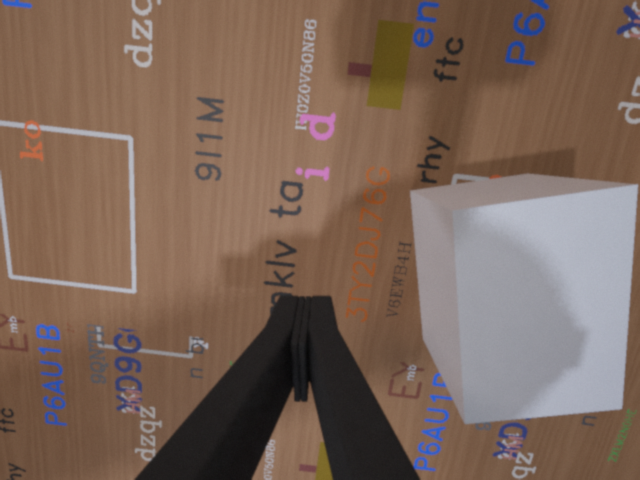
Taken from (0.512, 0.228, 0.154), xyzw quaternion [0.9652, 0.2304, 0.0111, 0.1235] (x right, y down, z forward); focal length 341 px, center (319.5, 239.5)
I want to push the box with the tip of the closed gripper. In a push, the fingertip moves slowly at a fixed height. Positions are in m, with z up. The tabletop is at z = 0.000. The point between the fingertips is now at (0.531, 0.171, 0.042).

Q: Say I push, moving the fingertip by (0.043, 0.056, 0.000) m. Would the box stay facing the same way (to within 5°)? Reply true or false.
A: false

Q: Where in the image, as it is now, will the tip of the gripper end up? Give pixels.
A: (495, 240)

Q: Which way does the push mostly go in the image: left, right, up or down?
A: right

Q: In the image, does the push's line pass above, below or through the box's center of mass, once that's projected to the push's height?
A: Above it
